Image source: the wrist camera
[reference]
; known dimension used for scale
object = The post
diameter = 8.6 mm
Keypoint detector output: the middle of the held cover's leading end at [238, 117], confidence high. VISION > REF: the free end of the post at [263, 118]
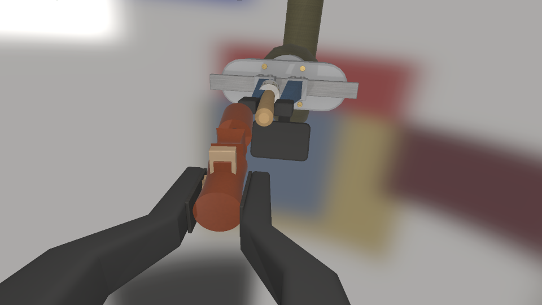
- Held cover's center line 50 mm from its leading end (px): [225, 178]
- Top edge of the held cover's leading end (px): [237, 102]
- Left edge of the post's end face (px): [258, 118]
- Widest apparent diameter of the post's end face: 11 px
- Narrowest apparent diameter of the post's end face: 10 px
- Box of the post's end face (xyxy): [258, 113, 269, 123]
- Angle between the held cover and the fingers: 5°
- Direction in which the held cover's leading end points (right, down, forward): [-0.02, -0.48, 0.88]
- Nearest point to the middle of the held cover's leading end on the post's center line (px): [263, 118]
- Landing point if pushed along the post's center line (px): [238, 116]
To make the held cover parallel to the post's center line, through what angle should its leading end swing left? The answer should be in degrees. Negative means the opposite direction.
-3
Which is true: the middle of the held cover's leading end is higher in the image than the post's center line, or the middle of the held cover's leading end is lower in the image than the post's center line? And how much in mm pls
Higher, 1 mm
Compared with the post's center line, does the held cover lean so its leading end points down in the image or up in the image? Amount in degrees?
Up, 9°
